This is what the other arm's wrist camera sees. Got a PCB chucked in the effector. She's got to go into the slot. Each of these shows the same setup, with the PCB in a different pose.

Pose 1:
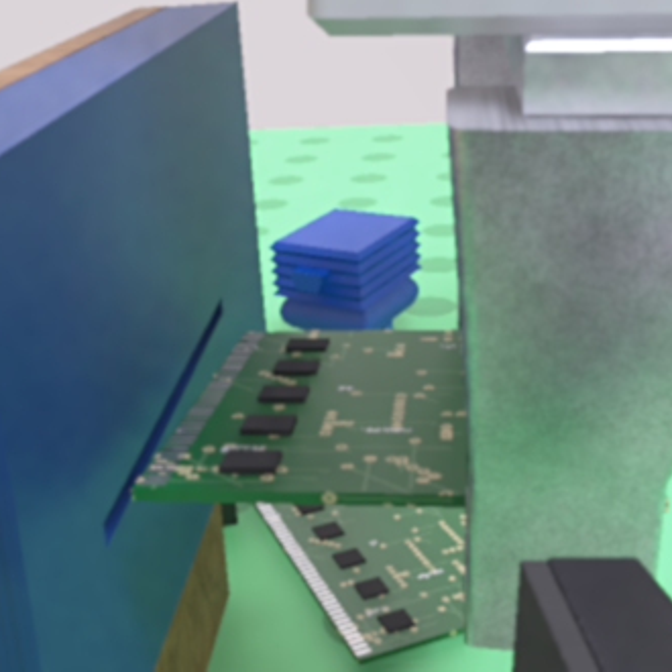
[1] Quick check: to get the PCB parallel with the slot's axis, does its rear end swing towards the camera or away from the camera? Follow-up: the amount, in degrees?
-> 0°
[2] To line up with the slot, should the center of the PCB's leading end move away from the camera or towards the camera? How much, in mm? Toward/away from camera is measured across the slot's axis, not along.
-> 3.3 mm away
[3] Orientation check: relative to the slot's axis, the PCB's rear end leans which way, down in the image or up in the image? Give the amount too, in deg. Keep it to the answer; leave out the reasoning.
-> 0°
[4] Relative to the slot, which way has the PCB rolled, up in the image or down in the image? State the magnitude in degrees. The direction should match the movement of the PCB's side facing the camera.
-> 9° up

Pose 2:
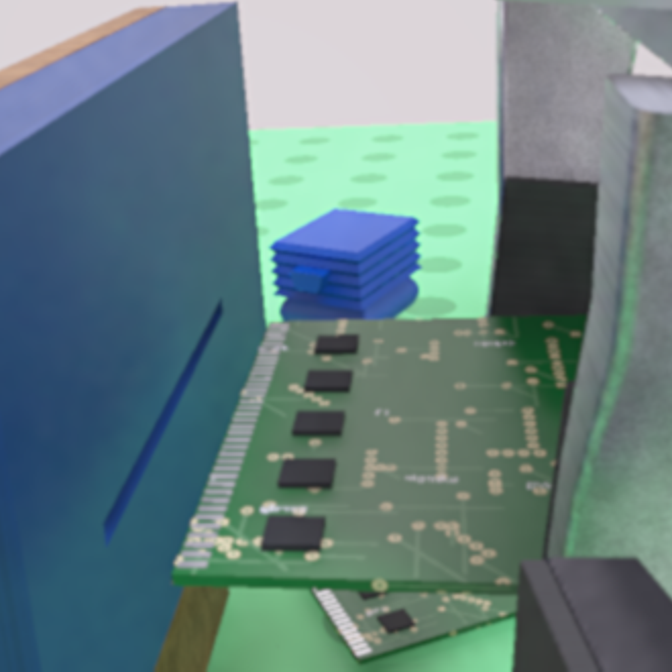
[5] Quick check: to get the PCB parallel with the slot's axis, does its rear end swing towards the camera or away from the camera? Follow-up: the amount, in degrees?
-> 0°
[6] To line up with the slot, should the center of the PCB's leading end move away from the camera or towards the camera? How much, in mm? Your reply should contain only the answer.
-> 8.5 mm away
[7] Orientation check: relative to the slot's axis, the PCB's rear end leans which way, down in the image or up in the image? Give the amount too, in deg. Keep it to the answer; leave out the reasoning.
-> 0°
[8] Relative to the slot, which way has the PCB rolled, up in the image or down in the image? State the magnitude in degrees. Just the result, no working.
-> 0°

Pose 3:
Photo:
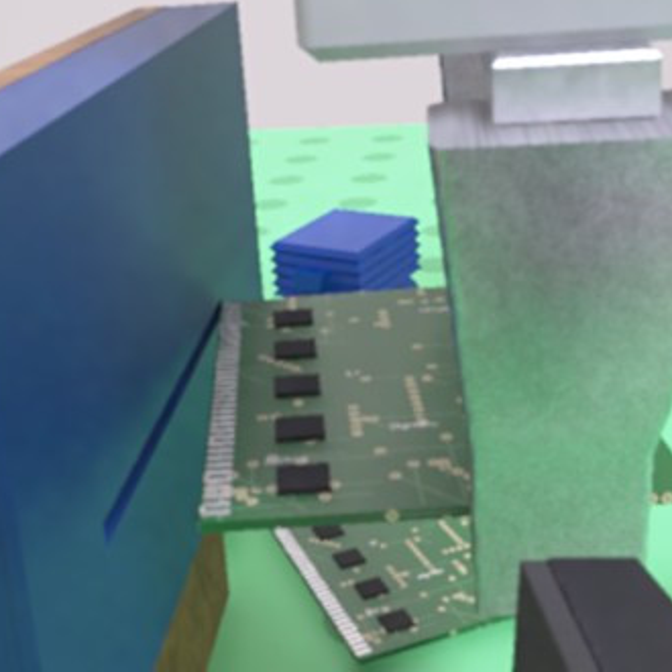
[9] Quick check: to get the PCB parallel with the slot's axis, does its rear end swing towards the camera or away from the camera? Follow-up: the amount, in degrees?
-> 8° towards
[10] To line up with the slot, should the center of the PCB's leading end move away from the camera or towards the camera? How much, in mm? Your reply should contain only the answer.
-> 0.1 mm towards
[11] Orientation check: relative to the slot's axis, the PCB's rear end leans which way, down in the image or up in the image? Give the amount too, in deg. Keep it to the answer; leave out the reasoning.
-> 4° up
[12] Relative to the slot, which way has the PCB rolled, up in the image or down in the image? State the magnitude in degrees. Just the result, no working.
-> 0°

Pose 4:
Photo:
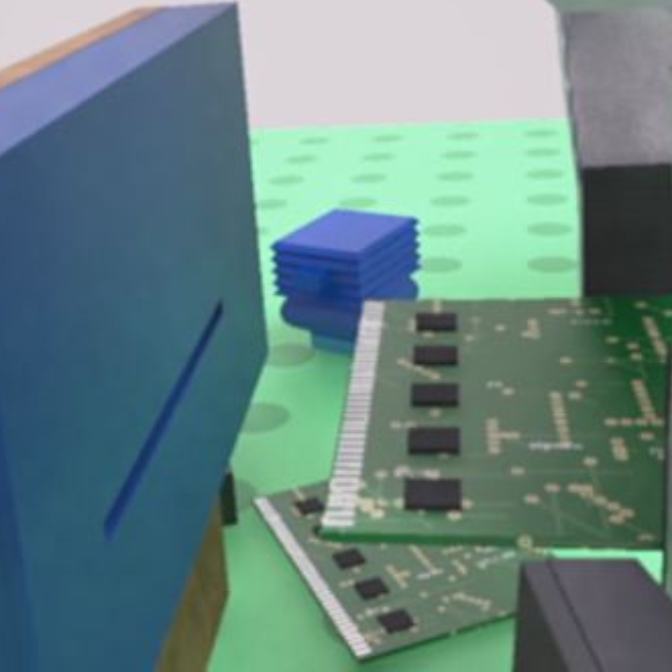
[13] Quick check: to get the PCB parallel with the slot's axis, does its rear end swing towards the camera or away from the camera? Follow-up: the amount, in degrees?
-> 0°
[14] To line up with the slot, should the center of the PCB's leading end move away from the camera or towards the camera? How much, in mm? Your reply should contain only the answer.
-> 0.0 mm
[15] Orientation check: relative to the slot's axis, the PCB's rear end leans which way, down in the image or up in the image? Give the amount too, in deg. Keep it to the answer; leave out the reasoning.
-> 0°
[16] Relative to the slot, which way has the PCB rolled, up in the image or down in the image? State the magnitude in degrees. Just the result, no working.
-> 0°

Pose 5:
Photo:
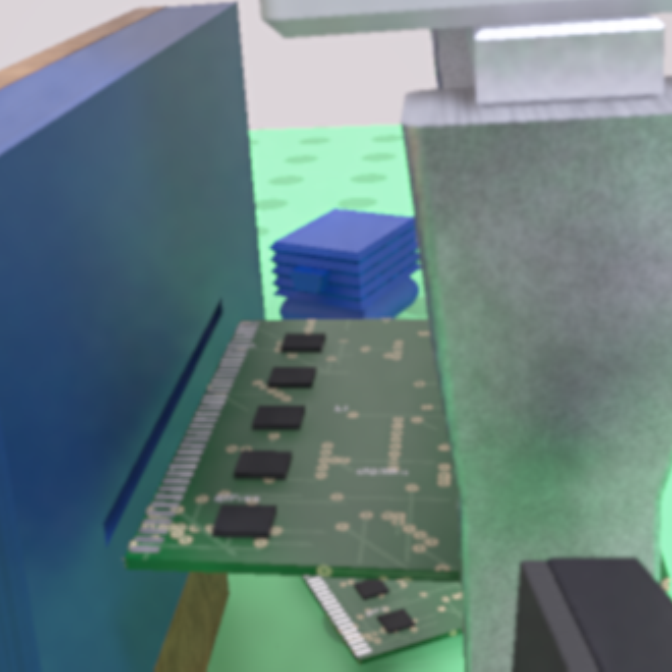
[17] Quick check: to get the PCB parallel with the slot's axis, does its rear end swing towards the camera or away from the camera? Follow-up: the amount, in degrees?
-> 0°
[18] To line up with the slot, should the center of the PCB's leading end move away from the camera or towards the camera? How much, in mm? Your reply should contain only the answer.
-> 6.0 mm away
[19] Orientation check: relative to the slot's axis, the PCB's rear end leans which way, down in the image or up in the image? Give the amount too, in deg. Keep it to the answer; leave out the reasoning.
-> 0°
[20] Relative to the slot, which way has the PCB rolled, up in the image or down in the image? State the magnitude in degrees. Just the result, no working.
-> 1° up

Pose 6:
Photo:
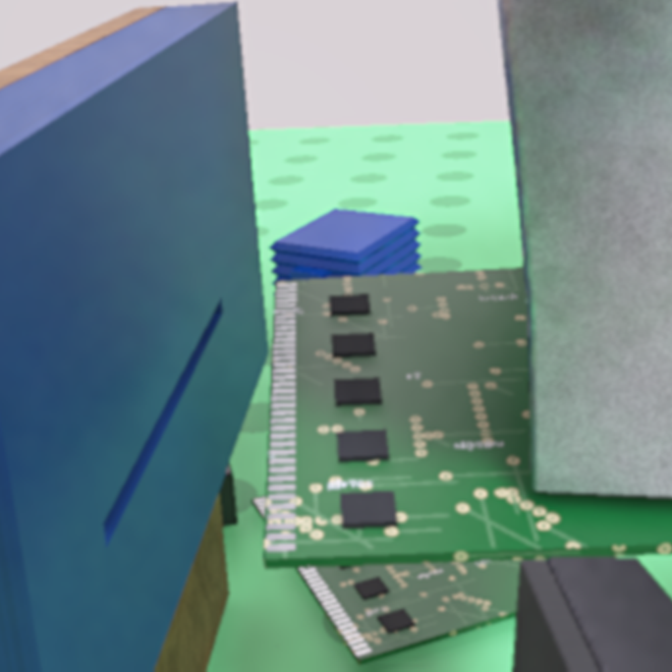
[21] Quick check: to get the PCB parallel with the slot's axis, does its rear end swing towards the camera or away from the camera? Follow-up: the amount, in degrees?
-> 6° towards
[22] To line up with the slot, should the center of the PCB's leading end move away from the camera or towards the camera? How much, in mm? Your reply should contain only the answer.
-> 0.7 mm away
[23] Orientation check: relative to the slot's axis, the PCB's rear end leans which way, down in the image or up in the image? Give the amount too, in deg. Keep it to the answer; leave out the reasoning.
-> 3° up
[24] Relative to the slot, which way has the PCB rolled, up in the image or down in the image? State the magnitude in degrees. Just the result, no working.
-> 7° down

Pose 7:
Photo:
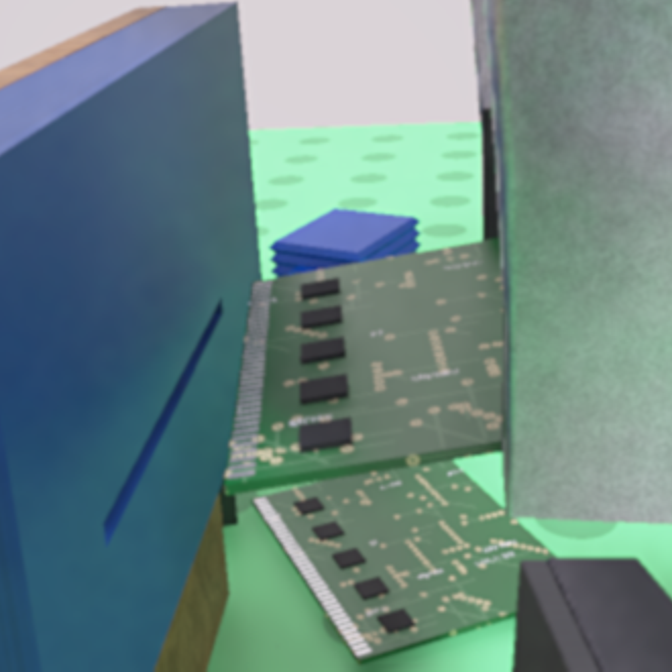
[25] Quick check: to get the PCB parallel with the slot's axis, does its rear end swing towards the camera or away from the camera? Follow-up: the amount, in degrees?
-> 3° towards
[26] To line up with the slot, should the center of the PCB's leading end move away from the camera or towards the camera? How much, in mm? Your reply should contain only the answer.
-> 3.7 mm towards
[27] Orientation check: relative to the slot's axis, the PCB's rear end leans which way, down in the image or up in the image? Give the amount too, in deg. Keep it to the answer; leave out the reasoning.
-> 9° up
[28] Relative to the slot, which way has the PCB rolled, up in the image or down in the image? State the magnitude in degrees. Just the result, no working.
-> 0°
